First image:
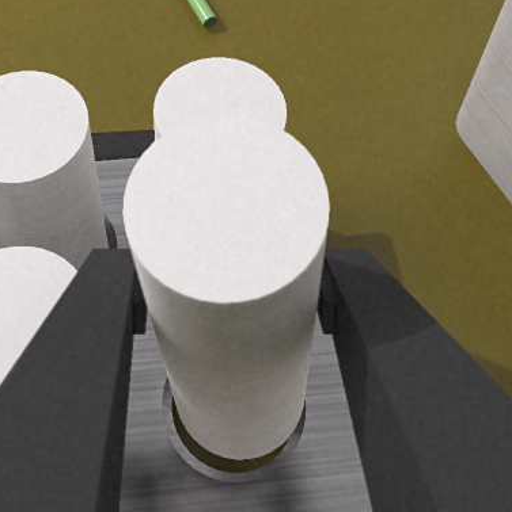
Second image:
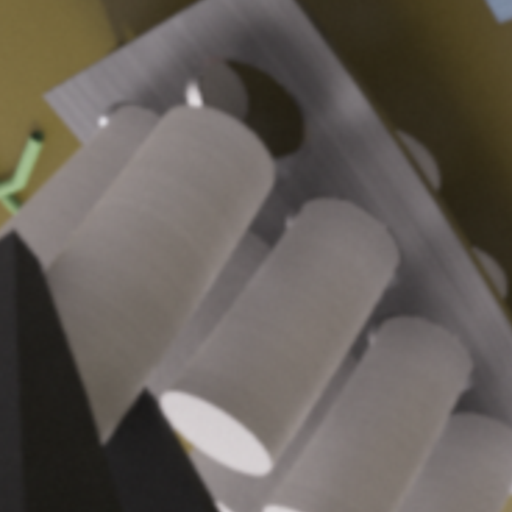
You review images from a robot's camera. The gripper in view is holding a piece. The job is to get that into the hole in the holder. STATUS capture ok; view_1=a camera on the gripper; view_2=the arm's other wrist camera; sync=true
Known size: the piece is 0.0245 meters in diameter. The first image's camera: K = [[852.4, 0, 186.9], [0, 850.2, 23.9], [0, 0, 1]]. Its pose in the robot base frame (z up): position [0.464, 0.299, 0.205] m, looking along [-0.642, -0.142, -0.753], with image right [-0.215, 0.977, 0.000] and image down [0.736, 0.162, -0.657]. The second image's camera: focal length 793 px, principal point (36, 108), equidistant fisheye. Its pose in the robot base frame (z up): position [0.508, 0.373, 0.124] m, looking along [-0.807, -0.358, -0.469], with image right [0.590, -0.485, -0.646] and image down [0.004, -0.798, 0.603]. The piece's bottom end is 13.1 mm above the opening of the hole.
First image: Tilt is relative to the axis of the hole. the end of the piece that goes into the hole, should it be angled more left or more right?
left
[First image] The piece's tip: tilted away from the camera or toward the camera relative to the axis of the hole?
away
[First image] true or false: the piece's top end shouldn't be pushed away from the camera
false
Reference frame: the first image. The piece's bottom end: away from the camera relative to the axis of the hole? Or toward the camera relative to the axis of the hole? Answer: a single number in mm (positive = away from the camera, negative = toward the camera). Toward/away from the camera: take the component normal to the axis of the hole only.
-1.3
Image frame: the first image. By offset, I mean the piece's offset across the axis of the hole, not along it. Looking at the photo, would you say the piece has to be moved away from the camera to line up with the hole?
Yes
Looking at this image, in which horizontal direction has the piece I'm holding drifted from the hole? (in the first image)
To the right.
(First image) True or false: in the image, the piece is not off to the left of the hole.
True
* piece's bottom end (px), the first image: (239, 388)
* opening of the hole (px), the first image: (233, 403)
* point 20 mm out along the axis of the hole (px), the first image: (238, 368)
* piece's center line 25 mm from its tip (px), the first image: (236, 344)
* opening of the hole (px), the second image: (247, 115)
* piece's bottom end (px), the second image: (216, 154)
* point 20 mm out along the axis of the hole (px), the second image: (193, 180)
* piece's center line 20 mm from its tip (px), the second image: (163, 230)
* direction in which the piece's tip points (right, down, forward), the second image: [0.58, -0.65, 0.49]
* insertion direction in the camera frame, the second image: [0.65, -0.60, 0.47]
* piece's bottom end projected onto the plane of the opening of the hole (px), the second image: (250, 112)
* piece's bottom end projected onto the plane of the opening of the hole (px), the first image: (236, 410)
